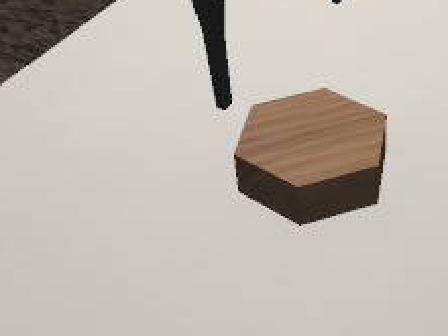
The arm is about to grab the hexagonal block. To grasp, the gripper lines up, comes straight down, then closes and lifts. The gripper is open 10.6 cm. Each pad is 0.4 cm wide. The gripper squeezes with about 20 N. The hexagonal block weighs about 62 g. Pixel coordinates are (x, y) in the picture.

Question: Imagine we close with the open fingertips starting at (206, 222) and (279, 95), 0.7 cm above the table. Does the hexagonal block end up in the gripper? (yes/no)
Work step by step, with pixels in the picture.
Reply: Way in: clear.
The fingers overlap it by 1.8 cm from their tips.
They only catch its edge, so the first finger pushes it aside.
Answer: no
